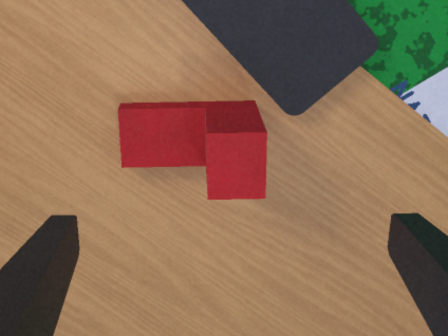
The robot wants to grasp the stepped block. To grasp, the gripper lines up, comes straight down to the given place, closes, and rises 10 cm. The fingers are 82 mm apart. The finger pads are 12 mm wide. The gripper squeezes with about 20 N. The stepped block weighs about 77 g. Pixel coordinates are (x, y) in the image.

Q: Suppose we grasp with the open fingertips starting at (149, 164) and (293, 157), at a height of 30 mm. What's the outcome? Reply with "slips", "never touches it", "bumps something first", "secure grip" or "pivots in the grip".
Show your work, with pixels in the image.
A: Way in: clear.
The fingers overlap it by 24 mm from their tips.
Width at the pads: 30 mm
Once gripped, the pads press on it head-on.
Weight: about 77 g
Center of mass: (213, 143), 14 mm horizontally from the middle of where it's gripped
The pads can hold that.
Answer: secure grip
